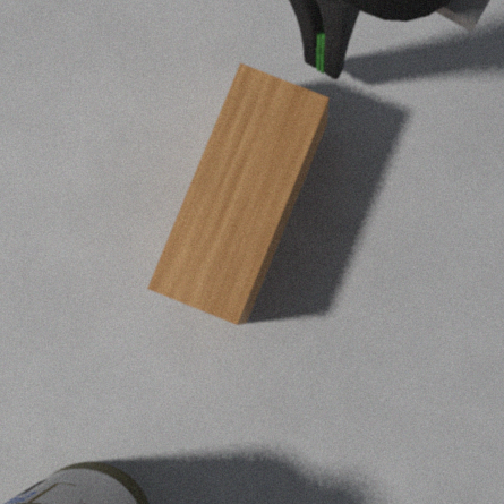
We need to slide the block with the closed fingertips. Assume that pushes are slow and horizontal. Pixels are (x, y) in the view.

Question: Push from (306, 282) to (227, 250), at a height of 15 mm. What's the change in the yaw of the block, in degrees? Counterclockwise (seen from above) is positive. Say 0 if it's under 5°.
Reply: -25
